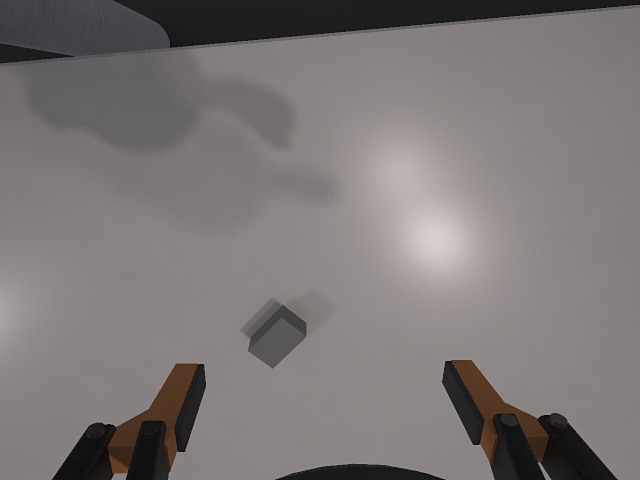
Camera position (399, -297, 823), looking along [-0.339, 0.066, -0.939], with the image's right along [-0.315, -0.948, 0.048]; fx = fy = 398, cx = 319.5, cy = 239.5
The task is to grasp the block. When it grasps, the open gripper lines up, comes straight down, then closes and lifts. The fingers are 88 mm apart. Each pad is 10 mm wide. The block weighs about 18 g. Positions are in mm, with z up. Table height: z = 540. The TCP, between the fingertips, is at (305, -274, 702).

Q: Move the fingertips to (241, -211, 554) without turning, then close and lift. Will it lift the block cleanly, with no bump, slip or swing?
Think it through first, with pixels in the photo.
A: Open fingertips: (206, 336) and (319, 335)
Their height above the table: 14 mm
Way in: clear.
The fingers overlap it by 6 mm from their tips.
Width at the pads: 36 mm
Once gripped, the pads press on it about 5° from head-on.
Weight: about 18 g
Center of mass: (277, 336), 5 mm horizontally from the middle of where it's gripped
The pads can hold that.
Answer: Yes.

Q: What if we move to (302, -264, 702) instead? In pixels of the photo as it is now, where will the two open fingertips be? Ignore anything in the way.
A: (184, 387) and (419, 384)

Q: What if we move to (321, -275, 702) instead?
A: (188, 338) and (435, 336)
